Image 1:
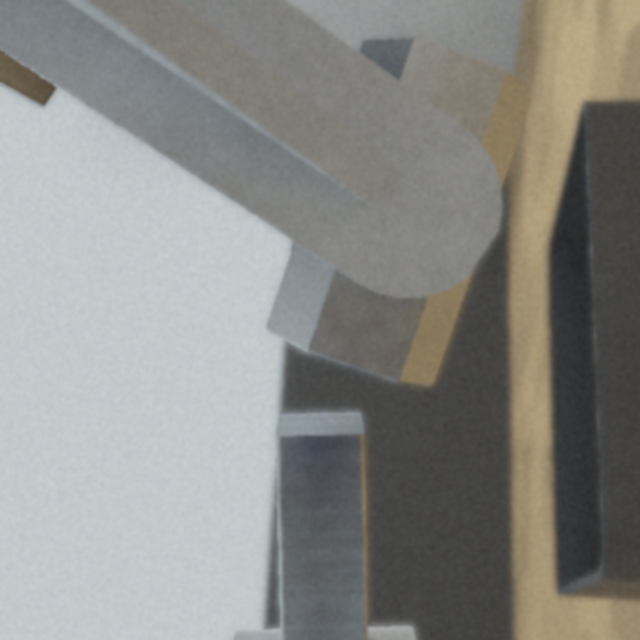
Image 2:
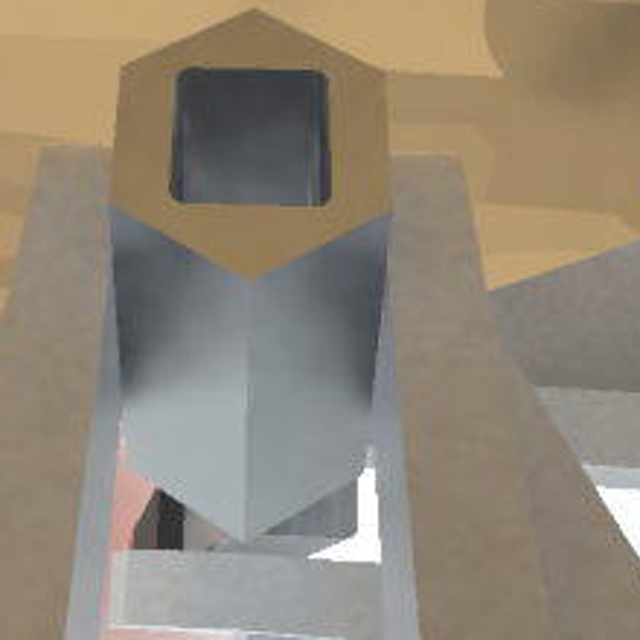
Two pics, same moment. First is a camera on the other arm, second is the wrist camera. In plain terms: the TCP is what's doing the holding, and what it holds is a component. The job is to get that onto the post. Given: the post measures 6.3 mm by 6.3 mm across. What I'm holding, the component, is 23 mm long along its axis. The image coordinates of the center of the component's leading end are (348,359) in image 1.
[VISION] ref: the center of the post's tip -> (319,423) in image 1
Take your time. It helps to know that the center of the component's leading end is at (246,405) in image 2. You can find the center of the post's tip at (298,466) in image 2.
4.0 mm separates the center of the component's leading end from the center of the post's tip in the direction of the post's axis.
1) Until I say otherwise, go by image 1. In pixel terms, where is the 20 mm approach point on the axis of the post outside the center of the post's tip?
(314,144)

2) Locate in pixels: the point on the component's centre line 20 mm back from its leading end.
(435,107)

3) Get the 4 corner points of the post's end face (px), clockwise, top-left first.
(277,413), (361,411), (365,434), (274,436)

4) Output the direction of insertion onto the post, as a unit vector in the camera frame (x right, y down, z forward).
[0.02, 0.99, 0.13]

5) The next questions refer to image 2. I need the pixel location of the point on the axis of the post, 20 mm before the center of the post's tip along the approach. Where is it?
(352,420)

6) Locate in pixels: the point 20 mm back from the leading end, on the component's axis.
(250,174)

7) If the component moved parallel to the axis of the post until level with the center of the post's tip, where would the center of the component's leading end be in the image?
(239,415)

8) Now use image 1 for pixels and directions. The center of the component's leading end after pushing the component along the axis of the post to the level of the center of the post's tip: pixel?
(349,411)

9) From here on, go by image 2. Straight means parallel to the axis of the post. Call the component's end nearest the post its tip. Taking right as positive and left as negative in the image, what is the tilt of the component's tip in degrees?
4°

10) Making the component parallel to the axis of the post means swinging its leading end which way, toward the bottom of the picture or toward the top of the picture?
Up

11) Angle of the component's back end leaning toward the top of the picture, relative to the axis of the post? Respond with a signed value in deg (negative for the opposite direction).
20

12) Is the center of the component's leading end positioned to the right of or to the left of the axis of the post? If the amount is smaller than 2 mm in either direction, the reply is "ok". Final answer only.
Left

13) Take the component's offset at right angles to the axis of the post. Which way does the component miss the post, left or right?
left

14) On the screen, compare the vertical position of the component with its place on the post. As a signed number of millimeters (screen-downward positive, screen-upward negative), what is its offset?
-2.4 mm

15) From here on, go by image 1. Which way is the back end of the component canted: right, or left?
It's canted right.

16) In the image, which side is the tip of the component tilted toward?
Left

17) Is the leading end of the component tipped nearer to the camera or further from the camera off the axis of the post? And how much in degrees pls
Nearer, 6 degrees

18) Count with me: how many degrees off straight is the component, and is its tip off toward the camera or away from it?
6 degrees, toward the camera.
